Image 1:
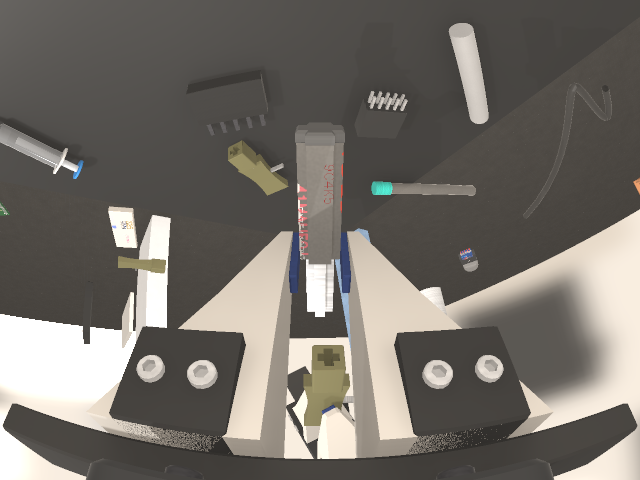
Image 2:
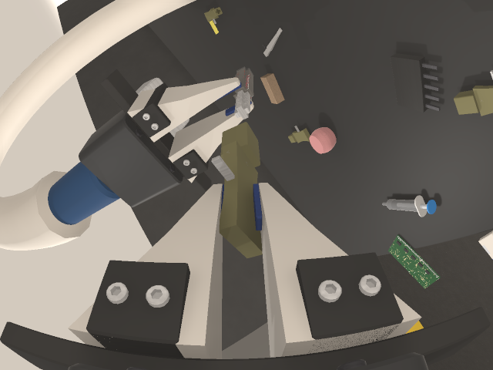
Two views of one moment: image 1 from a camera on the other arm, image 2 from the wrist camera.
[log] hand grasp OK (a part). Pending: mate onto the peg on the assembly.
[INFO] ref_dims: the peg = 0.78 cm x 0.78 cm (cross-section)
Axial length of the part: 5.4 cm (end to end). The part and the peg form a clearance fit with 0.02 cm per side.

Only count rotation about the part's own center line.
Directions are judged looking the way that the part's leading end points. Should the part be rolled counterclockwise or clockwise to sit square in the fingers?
clockwise
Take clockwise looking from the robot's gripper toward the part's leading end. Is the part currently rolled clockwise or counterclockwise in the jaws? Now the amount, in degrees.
counterclockwise, 27°
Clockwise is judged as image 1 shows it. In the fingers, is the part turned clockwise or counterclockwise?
clockwise
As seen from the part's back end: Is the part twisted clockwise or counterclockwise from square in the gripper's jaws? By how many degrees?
counterclockwise, 27°
